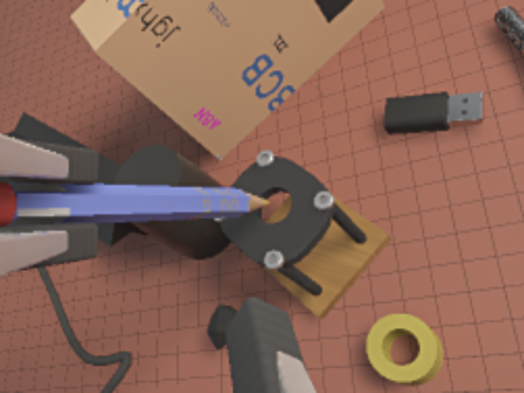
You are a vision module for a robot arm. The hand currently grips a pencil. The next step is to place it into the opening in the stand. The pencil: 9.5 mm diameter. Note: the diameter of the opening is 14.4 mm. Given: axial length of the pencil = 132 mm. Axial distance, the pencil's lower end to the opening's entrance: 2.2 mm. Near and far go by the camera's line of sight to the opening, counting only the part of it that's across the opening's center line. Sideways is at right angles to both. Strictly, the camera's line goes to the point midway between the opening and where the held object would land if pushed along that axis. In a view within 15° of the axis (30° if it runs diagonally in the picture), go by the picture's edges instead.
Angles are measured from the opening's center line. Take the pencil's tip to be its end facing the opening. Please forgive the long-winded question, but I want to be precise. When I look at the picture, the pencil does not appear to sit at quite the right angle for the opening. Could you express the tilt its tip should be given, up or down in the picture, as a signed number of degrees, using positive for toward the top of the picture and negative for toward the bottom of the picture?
-18°
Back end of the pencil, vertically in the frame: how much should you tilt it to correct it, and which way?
18°, up
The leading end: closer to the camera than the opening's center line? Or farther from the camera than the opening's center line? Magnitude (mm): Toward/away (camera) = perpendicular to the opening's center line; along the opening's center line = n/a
Farther, 0.8 mm
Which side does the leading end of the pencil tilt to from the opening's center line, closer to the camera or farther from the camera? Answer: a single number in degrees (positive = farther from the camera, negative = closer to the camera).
+13
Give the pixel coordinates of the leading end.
(268, 202)
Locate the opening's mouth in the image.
(273, 205)
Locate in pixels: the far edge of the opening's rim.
(261, 194)
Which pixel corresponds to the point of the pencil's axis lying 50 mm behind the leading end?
(191, 203)
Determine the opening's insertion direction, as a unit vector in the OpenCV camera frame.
[0.57, 0.40, 0.72]
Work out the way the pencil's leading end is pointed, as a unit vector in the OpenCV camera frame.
[0.61, 0.03, 0.79]
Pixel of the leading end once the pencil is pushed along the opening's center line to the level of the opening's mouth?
(271, 204)
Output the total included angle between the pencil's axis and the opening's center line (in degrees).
22 degrees
